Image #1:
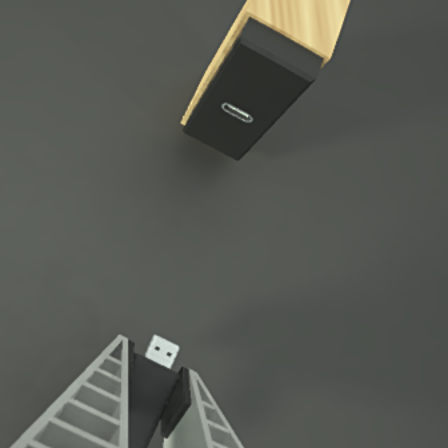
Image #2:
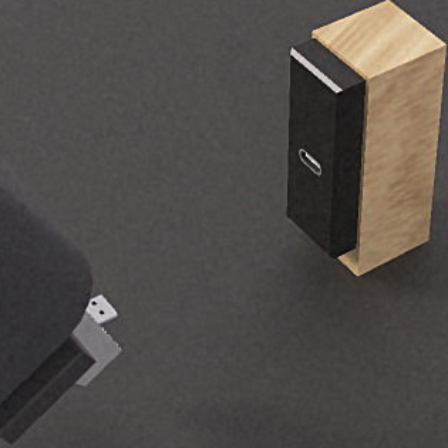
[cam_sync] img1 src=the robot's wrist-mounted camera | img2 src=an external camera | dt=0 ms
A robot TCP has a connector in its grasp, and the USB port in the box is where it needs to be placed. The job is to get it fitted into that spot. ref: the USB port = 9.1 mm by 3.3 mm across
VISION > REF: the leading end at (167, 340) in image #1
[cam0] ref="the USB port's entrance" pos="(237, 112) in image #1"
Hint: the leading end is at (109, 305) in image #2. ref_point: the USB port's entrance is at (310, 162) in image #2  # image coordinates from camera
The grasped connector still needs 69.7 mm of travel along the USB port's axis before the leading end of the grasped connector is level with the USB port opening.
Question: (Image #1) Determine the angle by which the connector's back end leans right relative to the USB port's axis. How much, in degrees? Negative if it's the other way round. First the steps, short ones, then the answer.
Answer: Leading end at (167, 340)
20 mm back along its center line: (136, 406)
If it were straight, that would be at (136, 406)
The difference has a component of 0.0 px right
At about 3.69 px/mm, that's 0.0 / 3.69 = 0.0 mm
Its back end leans asin(0.0 / 20) = 0° that way
Answer: 0
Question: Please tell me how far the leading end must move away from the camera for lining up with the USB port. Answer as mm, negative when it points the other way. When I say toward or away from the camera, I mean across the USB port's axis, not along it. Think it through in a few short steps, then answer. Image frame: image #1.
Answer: Image #1: leading end at (167, 340), USB port at (237, 112)
Image #2: leading end at (109, 305), USB port at (310, 162)
Let g be the gap along the axis, d the offset away from image #1's camera, and s the offset to the right in image #1
s ≈ 8.4 mm
In image #1 it looks 63.2 mm out along the axis: 0.85 g + 0.53 d - 0.02 s = 63.2
In image #2 it looks 11.7 mm across the axis (down is positive): 0.79 d + 0.62 s = 11.7
Solving: g = 69.4 mm, d = 8.2 mm
Answer: -8.2
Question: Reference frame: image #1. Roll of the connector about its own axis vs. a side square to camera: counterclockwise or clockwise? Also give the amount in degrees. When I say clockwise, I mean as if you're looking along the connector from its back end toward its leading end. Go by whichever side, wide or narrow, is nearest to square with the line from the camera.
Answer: 13 deg clockwise
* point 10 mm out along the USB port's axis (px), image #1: (225, 138)
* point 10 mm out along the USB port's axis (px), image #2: (280, 175)
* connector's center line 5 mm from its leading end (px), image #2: (92, 314)
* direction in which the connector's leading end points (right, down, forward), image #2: [0.78, -0.35, 0.52]
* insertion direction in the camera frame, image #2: [0.78, -0.35, 0.52]
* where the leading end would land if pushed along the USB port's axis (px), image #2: (330, 200)
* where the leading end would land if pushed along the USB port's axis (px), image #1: (256, 136)
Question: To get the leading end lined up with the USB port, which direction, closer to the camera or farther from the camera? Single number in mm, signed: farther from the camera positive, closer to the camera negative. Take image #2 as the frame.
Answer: 1.3
